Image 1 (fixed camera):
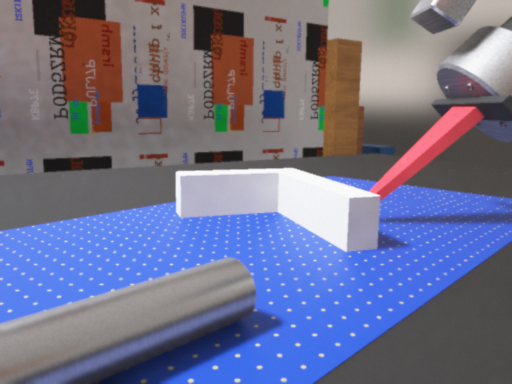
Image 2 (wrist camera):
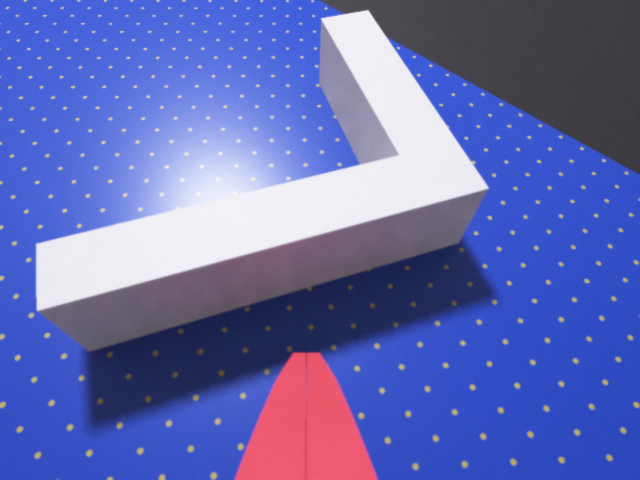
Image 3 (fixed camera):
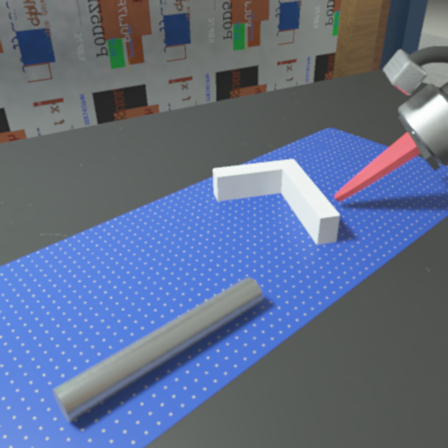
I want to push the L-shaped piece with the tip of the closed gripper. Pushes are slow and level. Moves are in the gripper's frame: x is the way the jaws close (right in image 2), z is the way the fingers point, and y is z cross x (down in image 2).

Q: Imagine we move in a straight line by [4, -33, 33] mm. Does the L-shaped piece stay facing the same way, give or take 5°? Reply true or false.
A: true
